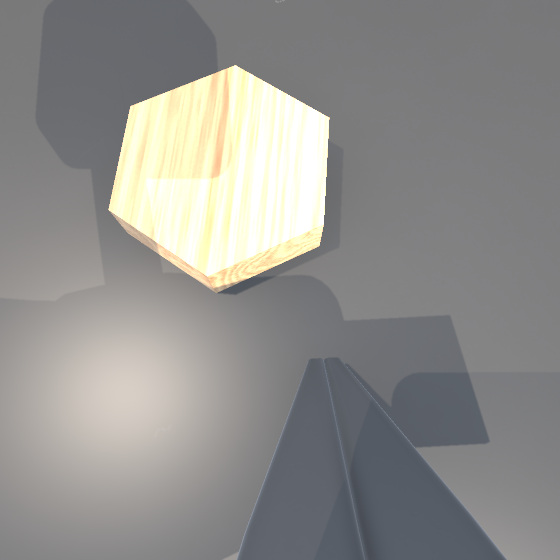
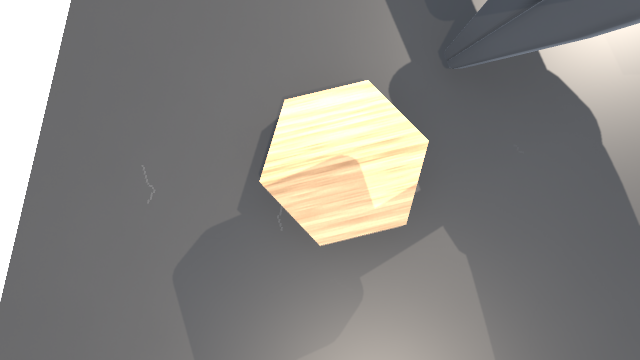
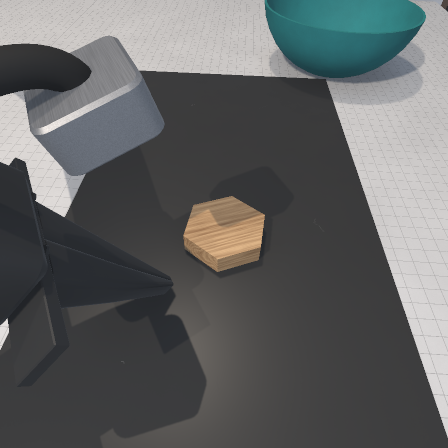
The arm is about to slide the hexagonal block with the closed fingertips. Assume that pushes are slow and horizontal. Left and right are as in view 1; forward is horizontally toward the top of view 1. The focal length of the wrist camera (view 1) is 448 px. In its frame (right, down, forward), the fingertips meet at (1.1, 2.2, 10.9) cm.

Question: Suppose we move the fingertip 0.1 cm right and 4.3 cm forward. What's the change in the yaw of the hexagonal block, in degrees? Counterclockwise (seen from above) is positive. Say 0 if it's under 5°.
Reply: 15

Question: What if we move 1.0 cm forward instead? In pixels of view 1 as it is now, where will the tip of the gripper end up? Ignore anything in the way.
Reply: (322, 329)

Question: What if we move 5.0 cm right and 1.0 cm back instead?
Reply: (540, 415)
